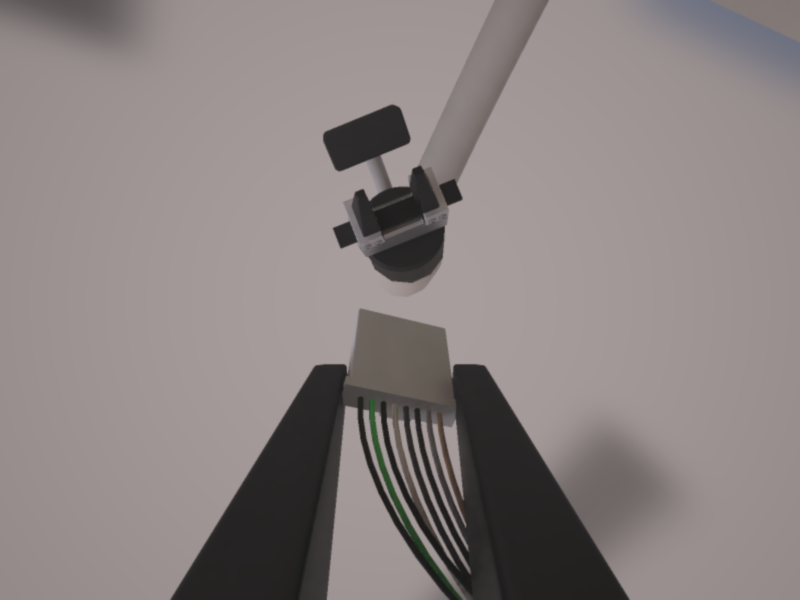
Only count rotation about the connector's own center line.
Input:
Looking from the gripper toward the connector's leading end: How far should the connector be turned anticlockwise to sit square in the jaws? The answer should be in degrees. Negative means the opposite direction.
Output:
16
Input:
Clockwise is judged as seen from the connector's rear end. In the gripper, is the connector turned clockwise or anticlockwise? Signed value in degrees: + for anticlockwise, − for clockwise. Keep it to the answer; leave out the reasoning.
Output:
-16
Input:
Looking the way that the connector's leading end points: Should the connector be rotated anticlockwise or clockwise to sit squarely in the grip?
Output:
anticlockwise
